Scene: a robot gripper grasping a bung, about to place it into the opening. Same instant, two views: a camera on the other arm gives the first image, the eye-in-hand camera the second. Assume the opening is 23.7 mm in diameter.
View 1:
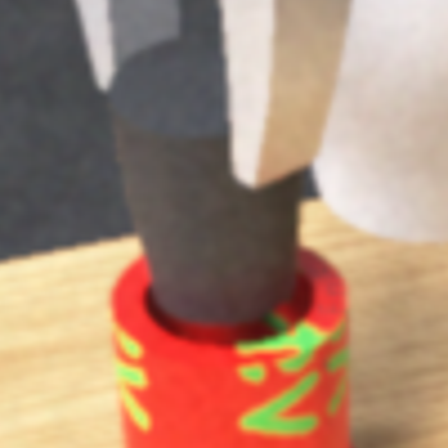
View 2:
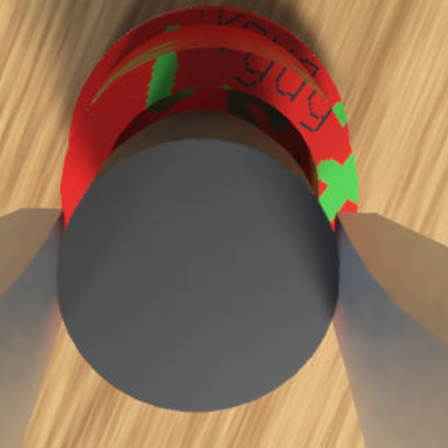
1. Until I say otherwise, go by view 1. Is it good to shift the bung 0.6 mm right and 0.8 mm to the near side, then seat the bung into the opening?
Yes. It's already straight, so go ahead.
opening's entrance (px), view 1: (229, 297)
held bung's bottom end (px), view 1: (223, 281)
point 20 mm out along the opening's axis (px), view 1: (222, 166)
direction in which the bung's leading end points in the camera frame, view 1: [0.02, 0.68, 0.74]
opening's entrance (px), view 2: (211, 195)
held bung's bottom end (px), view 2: (201, 198)
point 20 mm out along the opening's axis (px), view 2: (211, 236)
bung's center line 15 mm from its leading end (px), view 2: (200, 234)
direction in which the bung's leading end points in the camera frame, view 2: [-0.11, -0.16, 0.98]
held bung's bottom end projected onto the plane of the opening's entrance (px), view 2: (201, 194)
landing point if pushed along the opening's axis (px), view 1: (224, 293)
